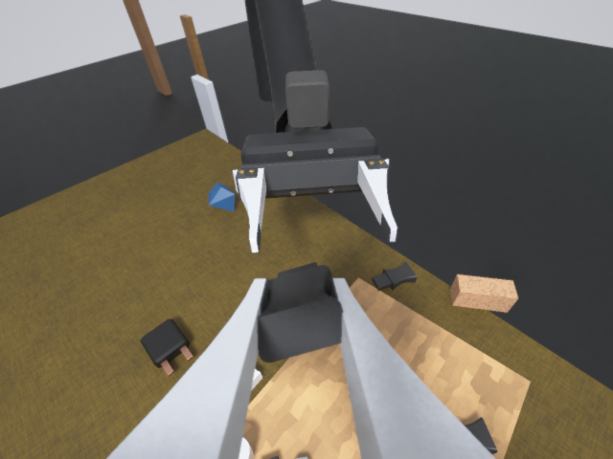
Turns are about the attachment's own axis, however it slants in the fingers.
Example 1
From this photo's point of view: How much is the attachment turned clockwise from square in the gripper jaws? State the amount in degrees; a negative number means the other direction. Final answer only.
-16.2
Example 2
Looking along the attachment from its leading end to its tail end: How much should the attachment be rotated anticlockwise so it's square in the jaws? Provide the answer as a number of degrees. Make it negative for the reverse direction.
+16.2
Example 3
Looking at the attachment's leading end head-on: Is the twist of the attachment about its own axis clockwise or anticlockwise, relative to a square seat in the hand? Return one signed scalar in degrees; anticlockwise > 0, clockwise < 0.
-16.2
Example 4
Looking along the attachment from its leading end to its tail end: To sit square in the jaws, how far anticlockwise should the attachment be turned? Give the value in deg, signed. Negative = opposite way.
+16.2
